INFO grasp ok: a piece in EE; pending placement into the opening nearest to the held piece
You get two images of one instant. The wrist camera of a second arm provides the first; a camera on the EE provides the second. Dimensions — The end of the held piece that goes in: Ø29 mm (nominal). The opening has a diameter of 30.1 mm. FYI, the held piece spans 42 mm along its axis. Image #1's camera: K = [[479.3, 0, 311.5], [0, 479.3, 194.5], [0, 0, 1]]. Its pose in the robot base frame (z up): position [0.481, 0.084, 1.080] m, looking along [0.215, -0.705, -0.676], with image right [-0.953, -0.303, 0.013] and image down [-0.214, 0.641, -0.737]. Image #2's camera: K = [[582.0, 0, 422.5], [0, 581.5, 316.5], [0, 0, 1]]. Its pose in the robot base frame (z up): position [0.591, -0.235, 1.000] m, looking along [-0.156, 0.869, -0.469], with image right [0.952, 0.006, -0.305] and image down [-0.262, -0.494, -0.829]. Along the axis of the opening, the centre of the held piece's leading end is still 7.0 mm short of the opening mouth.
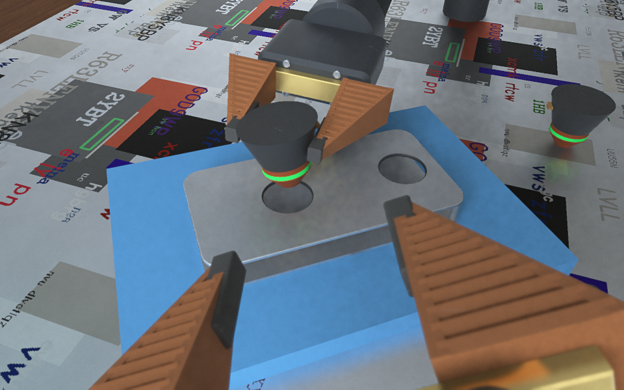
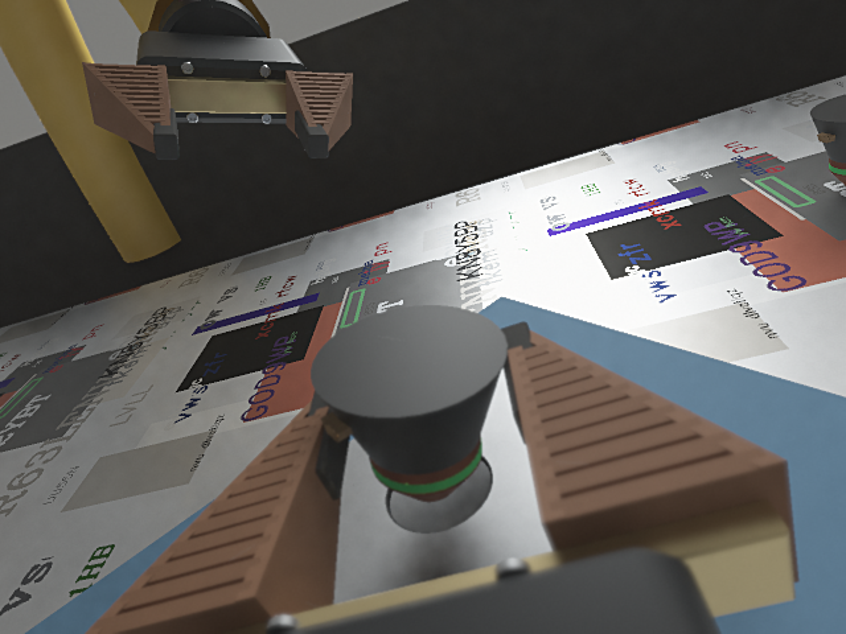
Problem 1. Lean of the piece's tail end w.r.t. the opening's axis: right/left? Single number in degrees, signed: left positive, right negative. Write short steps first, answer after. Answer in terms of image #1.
Leading end at x=290, y=180
30 mm back along its center line: x=280, y=139
If it were straight, that would be at x=289, y=140
The difference has a component of 8.4 px left
At about 1.78 px/mm, that's 8.4 / 1.78 = 4.7 mm
Its tail end leans asin(4.7 / 30) = 9° that way, so its leading end points right
=> 9

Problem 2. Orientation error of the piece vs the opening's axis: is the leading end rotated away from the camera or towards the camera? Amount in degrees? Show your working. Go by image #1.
If it were straight, the piece would be seen about 49° from end-on
It's seen about 53° from end-on
Its tail end leans 53 - 49 = 4° away from the camera, so its leading end points towards the camera
=> Towards, 4°

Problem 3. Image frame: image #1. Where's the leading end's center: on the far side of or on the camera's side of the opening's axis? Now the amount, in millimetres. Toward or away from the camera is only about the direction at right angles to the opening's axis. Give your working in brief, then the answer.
Image #1: leading end at x=290, y=180, opening at x=287, y=195
Image #2: leading end at x=431, y=482, opening at x=438, y=486
Let g be the gap along the axis, d the offset away from image #1's camera, and s the offset to the right in image #1
s ≈ 1.7 mm
In image #1 it looks 8.6 mm out along the axis: 0.74 g + 0.68 d = 8.6
In image #2 it looks 1.5 mm out along the axis: 0.72 g - 0.69 d - 0.06 s = 1.5
Solving: g = 7.0 mm, d = 5.0 mm
=> Far side, 5.0 mm

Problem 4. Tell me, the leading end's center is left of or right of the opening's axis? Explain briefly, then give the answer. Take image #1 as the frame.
Leading end at x=290, y=180, opening at x=287, y=195
Gap along the axis ≈ 7.0 mm
Pushed straight in, it lands at x=290, y=189
Its miss has a component of 2.8 px right
Scale that way ≈ 1.64 px/mm
Offset = 2.8 / 1.64 = 1.7 mm
=> Right
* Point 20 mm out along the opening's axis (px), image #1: x=286, y=169
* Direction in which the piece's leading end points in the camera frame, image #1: [0.15, 0.76, 0.63]
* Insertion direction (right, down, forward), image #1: [-0.01, 0.74, 0.68]
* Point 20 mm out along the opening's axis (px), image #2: x=416, y=433
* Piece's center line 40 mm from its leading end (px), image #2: x=409, y=359
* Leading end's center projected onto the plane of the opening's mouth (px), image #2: x=439, y=500
